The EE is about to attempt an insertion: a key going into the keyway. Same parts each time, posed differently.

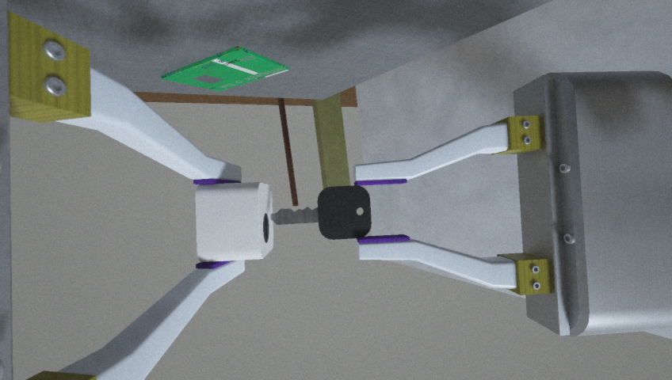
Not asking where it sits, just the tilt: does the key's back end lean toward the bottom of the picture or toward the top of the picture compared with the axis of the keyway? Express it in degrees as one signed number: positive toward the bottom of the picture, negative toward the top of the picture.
-1

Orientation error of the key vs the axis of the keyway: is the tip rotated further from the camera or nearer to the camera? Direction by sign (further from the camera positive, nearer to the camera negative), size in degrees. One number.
0

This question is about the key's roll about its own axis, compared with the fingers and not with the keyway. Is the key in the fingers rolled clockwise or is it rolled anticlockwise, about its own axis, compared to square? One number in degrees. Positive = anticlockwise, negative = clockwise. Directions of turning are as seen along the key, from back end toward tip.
0

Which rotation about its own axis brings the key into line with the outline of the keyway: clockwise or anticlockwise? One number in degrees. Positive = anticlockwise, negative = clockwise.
0

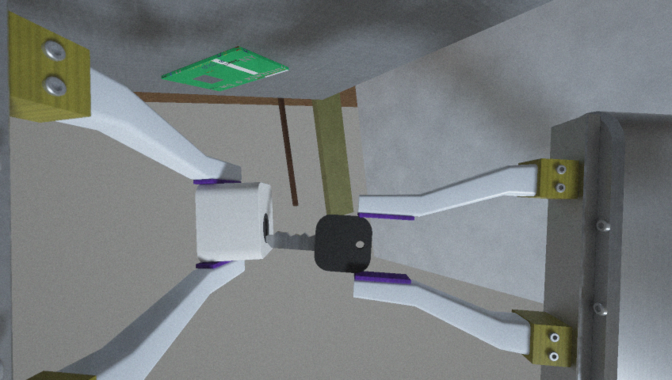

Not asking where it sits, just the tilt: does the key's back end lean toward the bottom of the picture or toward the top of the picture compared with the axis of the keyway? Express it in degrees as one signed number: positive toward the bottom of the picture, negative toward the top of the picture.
7

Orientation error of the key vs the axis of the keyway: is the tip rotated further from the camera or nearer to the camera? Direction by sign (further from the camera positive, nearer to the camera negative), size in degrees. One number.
5

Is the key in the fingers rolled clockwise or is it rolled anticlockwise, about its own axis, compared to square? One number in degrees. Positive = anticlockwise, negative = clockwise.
3

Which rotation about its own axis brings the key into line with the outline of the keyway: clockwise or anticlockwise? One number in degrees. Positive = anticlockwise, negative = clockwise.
-3

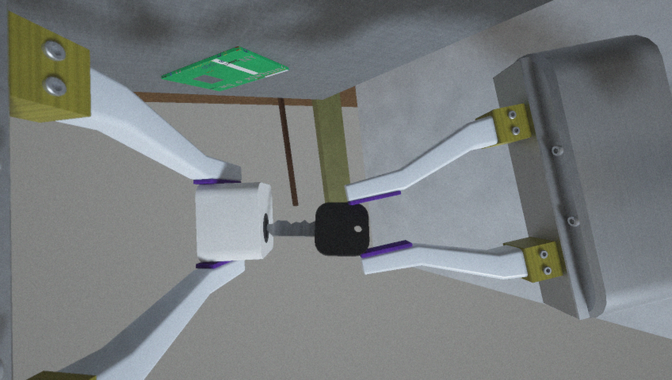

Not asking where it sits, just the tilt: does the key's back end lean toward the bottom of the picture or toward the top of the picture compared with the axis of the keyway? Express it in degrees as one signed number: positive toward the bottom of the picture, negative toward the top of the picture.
4

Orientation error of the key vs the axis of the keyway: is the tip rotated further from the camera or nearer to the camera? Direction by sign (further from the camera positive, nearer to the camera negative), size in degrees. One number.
2

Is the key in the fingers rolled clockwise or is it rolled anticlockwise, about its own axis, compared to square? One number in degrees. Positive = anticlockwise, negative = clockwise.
-22

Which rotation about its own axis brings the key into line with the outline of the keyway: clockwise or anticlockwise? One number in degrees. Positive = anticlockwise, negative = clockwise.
22
